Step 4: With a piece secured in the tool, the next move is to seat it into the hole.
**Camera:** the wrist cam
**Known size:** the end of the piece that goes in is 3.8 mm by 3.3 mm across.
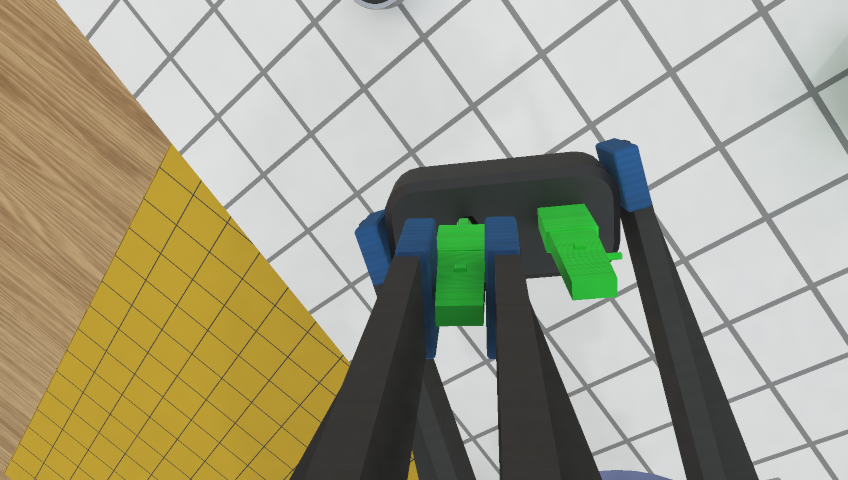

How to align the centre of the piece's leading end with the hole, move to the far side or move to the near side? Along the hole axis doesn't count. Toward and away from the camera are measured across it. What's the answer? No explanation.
Far side
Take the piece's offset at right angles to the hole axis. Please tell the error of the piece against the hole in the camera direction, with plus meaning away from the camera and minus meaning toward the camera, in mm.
-0.7 mm
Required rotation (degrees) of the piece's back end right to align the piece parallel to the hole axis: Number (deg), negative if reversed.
0.5
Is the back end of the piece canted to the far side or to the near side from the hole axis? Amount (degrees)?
1.5 deg to the near side
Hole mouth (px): [468, 224]
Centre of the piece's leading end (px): [464, 224]
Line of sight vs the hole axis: 19.3 deg
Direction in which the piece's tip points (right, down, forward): [0.08, -0.33, 0.94]
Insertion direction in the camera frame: [0.07, -0.36, 0.93]
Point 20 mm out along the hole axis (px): [468, 256]
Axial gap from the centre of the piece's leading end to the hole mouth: 2.4 mm
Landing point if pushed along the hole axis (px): [464, 221]
